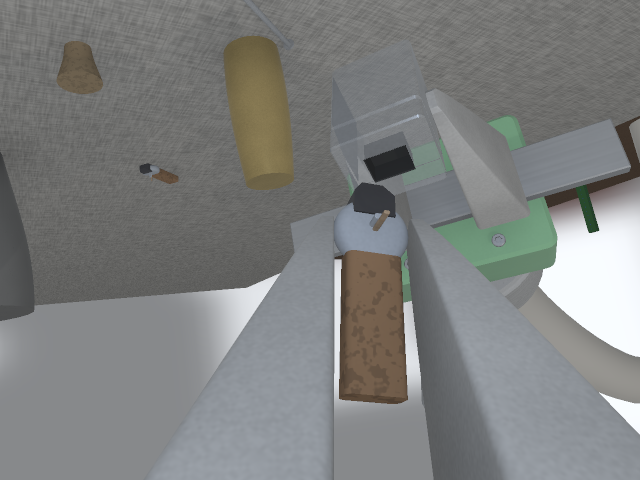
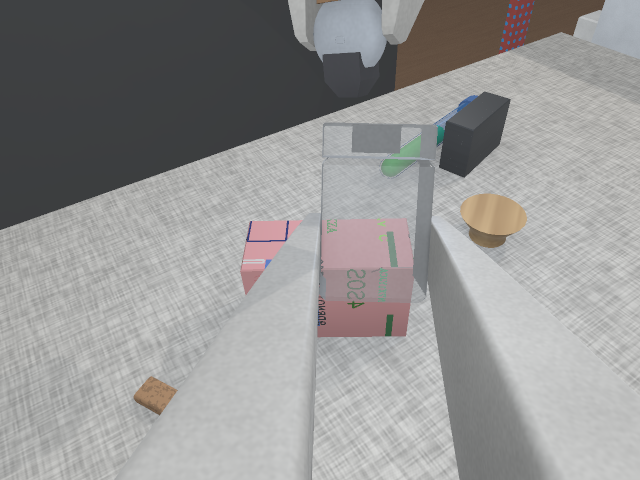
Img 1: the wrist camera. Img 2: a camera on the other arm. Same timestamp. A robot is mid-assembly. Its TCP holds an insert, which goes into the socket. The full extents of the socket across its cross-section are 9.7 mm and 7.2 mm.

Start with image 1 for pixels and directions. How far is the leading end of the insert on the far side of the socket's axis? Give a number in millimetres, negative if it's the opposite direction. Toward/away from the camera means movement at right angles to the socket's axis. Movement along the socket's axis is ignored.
1.5
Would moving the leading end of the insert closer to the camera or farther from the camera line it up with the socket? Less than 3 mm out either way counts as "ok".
ok
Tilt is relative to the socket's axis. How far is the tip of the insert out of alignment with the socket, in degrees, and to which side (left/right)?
2 degrees, right
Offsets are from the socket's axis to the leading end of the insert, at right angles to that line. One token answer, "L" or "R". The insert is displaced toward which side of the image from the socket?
L
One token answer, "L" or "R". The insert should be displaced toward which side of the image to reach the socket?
R
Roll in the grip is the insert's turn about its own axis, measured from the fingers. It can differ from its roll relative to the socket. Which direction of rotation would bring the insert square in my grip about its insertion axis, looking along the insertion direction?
Counterclockwise
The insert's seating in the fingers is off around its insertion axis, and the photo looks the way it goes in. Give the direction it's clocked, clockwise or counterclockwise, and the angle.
clockwise, 12°
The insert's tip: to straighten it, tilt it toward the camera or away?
Away, by 13°.
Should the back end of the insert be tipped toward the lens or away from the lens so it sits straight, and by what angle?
Toward the lens, 13°
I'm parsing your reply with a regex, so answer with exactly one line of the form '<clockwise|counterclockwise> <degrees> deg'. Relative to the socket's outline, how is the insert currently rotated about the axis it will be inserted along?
clockwise 40 deg
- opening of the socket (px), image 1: (389, 164)
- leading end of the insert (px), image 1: (370, 188)
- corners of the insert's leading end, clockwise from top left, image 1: (362, 182), (382, 185), (377, 194), (357, 190)
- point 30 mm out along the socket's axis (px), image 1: (399, 264)
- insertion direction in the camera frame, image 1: [0.03, -0.74, 0.67]
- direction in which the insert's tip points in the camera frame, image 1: [0.04, -0.88, 0.48]
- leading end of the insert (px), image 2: (352, 96)
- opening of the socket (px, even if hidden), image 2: (376, 125)
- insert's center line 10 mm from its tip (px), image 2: (349, 45)
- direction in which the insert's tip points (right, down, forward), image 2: [0.09, 0.92, 0.39]
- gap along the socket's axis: 5.9 mm
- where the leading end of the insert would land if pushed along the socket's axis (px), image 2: (351, 124)
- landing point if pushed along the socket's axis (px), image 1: (369, 171)
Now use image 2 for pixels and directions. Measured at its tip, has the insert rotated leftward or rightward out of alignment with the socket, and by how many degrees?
Rightward, 5°
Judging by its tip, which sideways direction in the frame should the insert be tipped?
Left
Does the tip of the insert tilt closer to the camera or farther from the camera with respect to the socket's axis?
farther
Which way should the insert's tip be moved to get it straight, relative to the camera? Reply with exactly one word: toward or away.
toward
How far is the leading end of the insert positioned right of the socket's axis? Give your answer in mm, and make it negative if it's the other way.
-5.1
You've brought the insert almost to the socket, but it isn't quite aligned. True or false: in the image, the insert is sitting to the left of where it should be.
True
